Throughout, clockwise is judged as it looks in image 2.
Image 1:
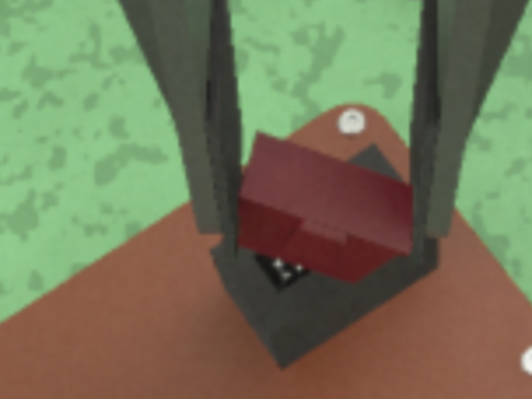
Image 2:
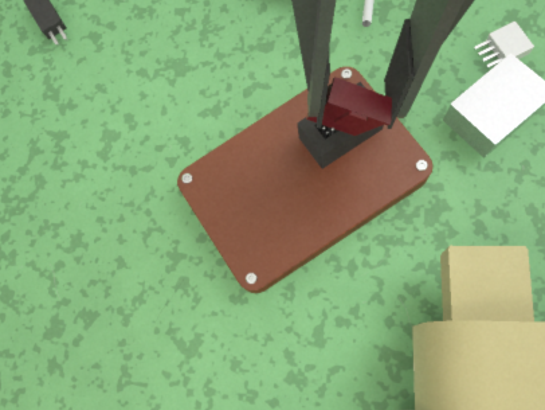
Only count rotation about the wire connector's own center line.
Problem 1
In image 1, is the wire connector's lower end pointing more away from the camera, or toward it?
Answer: Away
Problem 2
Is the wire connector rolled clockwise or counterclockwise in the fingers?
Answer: Clockwise
